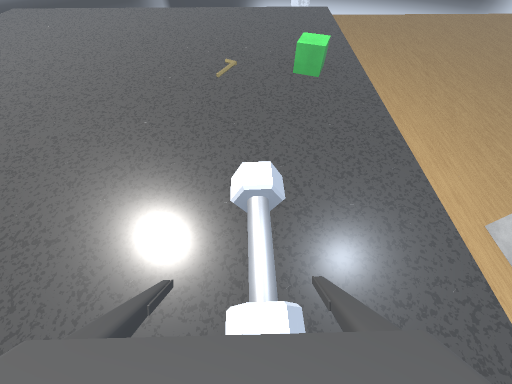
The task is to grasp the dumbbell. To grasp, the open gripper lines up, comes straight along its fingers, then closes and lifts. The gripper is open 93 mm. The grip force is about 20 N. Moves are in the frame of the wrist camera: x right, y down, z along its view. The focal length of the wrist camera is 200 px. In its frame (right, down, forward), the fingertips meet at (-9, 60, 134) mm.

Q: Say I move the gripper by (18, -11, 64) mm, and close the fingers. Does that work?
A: Yes

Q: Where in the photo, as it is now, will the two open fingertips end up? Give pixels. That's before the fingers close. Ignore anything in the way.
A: (218, 242) and (312, 240)
